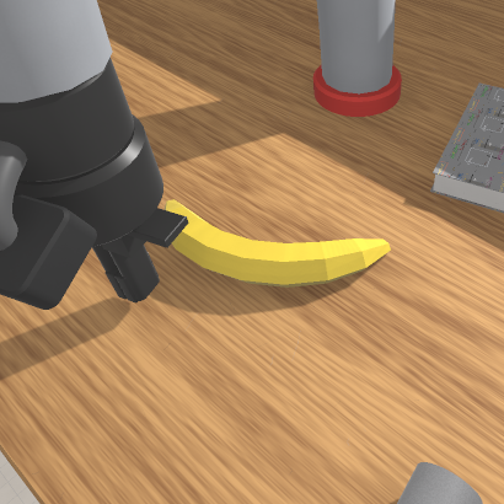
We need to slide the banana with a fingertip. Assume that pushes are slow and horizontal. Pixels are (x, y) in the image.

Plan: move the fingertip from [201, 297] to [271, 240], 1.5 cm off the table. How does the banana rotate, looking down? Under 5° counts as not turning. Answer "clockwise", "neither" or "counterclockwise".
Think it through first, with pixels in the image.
In the image, it goes mostly right.
The center of mass is at [256, 251].
The push's line passes through the center of mass.
Pushing right, through the center of mass, slides it with almost no turn.
Answer: neither
